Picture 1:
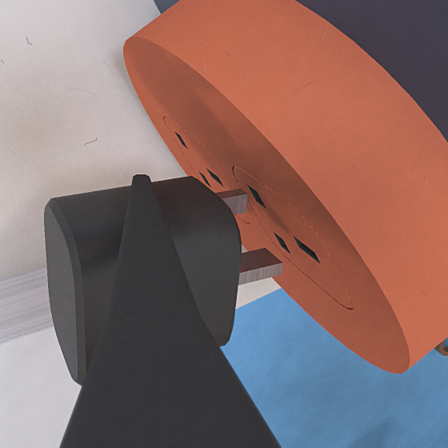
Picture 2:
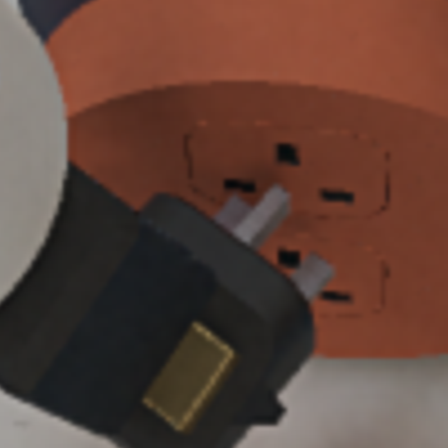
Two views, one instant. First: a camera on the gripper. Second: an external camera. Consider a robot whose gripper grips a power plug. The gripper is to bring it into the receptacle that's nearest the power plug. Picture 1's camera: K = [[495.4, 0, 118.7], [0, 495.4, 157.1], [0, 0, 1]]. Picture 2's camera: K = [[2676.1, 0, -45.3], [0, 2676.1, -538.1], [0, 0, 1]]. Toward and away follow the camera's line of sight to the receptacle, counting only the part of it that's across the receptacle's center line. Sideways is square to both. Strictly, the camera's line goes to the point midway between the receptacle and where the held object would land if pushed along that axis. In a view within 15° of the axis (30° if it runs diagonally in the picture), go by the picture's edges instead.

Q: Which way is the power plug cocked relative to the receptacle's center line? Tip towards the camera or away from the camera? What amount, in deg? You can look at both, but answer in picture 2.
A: 1.3° towards
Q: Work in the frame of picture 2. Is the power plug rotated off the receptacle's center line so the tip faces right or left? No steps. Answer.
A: Right
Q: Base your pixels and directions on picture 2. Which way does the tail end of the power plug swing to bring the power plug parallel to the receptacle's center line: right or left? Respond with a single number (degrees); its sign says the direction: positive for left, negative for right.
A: -32.5
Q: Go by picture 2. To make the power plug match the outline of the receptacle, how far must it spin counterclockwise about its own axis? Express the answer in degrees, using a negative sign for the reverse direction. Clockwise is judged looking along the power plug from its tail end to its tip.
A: 0.0
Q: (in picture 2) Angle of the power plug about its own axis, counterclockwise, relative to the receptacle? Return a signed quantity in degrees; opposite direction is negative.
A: 0.0
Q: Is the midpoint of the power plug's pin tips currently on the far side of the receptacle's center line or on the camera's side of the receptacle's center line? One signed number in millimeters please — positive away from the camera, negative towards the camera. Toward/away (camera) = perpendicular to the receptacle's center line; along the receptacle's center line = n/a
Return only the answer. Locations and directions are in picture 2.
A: +3.9
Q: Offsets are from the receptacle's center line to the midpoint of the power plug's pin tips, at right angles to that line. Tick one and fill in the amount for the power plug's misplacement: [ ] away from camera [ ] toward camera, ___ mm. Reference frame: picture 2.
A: Away from camera, 3.9 mm
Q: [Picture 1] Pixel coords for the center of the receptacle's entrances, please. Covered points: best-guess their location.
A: (289, 236)
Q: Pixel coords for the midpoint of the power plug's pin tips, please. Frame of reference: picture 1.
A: (258, 247)
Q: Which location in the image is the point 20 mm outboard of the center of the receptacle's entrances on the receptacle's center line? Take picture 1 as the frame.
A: (235, 278)
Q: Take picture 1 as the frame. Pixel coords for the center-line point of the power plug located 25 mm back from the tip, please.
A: (183, 263)
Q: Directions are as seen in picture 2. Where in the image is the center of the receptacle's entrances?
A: (287, 170)
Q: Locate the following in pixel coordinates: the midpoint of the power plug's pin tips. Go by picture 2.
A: (284, 213)
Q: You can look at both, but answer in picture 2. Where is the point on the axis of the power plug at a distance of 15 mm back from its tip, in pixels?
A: (242, 261)
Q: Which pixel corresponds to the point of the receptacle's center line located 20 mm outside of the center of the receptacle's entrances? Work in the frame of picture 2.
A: (279, 252)
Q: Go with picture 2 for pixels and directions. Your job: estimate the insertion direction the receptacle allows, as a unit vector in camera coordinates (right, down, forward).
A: [0.17, -0.73, 0.66]
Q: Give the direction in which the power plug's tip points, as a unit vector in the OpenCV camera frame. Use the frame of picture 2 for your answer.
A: [0.67, -0.58, 0.47]
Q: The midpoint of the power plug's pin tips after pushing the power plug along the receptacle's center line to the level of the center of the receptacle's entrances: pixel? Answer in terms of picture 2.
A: (287, 178)
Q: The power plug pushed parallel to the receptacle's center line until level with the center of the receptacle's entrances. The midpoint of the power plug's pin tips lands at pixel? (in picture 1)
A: (281, 229)
